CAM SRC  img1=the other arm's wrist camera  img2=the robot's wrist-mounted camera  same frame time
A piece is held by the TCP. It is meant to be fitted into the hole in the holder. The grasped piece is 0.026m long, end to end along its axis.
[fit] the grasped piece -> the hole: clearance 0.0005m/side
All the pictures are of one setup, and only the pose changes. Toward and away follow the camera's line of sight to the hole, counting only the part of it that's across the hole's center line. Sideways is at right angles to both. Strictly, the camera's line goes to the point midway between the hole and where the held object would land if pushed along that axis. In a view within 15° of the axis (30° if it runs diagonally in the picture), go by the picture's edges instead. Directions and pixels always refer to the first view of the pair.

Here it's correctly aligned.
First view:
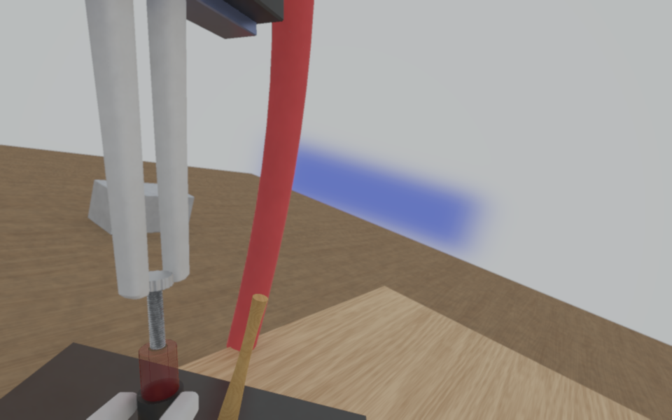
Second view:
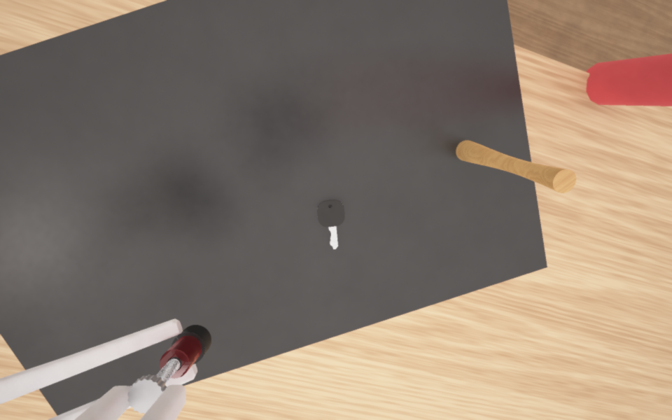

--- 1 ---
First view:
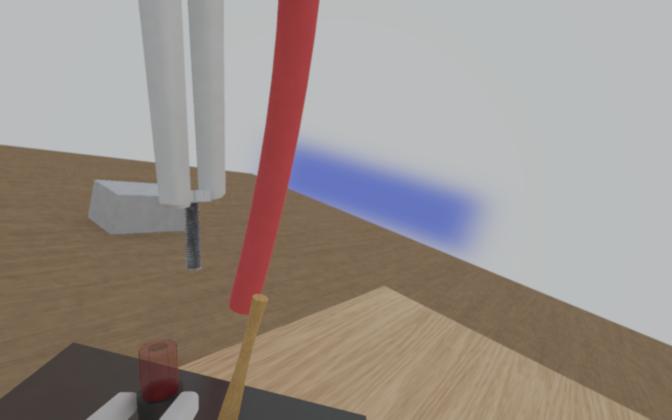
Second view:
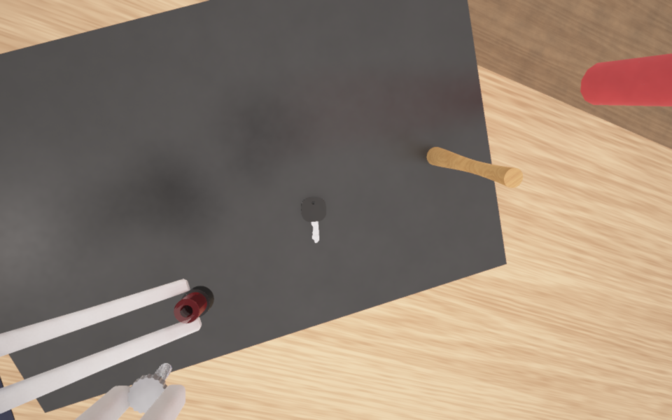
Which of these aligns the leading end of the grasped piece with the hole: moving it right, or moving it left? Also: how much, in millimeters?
left, 12 mm

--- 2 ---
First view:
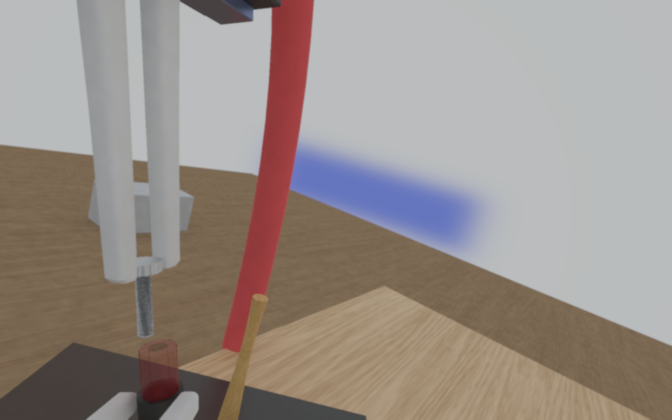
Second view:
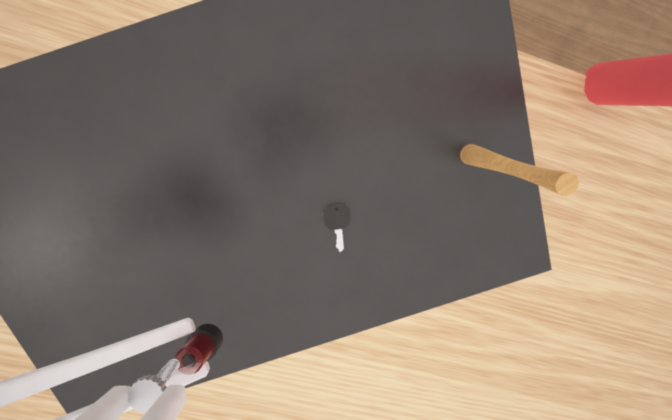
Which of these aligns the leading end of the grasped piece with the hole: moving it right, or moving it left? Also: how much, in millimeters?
right, 3 mm

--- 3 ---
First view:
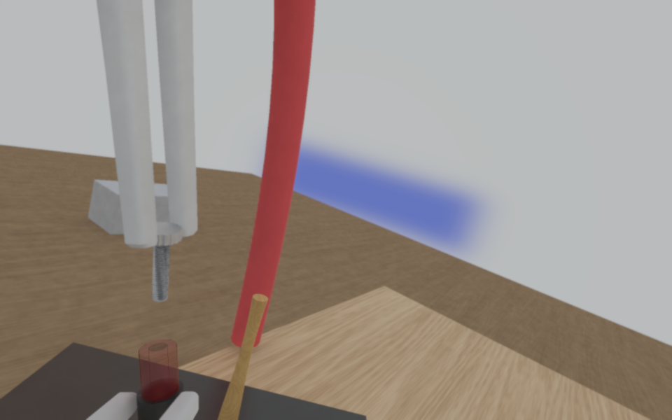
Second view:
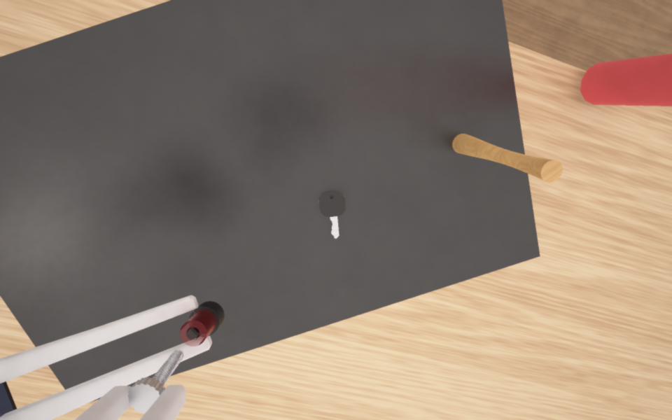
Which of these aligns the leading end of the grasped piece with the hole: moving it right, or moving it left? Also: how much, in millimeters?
left, 1 mm

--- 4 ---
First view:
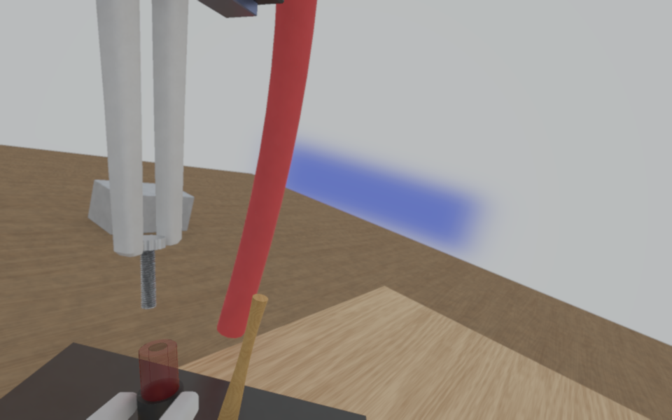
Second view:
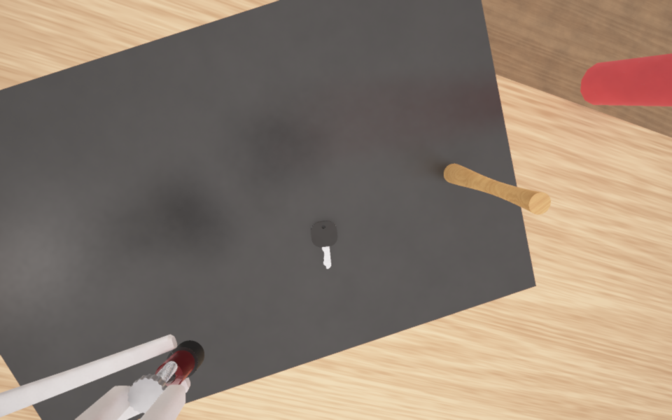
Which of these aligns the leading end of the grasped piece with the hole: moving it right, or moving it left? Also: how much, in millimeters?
right, 2 mm
